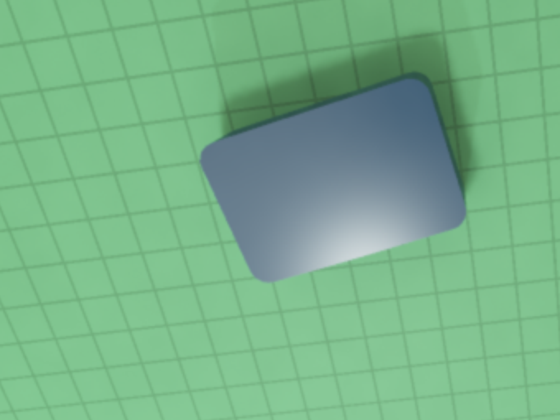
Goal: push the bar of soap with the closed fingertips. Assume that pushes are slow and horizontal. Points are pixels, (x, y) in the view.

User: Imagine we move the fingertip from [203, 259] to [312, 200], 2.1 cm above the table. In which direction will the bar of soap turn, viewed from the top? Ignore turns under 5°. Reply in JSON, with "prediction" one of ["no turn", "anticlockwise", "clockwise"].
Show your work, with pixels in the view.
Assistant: In the view, it goes mostly right.
The center of mass is at [340, 178]. Projected to the push's height, it's at [336, 184].
The push's line passes through the center of mass.
Pushing right, through the center of mass, slides it with almost no turn.
Answer: {"prediction": "no turn"}
